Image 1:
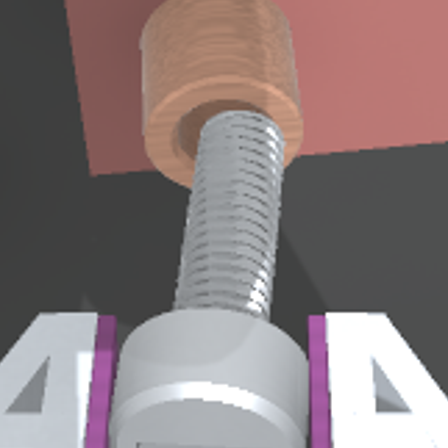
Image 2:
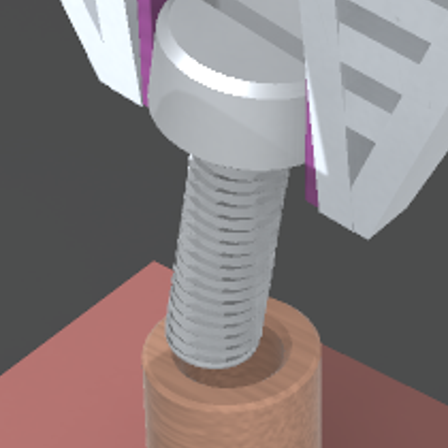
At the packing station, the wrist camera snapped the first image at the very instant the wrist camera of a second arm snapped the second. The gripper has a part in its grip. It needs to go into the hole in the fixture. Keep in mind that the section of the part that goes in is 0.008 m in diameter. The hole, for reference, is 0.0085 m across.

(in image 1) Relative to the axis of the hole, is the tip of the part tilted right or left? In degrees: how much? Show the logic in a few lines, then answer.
Tip at (242, 138)
30 mm back along its center line: (207, 429)
If it were straight, that would be at (269, 422)
The difference has a component of 62.5 px left
At about 13.06 px/mm, that's 62.5 / 13.06 = 4.8 mm
Its tail end leans asin(4.8 / 30) = 9° that way, so its tip points right
=> right, 9°
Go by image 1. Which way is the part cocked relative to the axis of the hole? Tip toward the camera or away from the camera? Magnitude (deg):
toward, 1°
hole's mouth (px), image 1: (224, 138)
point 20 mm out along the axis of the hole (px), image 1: (239, 315)
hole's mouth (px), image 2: (231, 347)
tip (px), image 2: (212, 336)
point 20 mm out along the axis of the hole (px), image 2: (226, 148)
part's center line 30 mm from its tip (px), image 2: (257, 48)
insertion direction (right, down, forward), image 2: [-0.05, 0.87, 0.48]
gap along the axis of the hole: 0.7 mm
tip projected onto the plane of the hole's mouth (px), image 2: (212, 342)
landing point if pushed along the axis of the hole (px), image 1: (241, 132)
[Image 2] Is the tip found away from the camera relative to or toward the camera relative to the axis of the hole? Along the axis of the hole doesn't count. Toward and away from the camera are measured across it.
away
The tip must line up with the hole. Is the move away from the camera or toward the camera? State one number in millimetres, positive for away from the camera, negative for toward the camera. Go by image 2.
-0.7
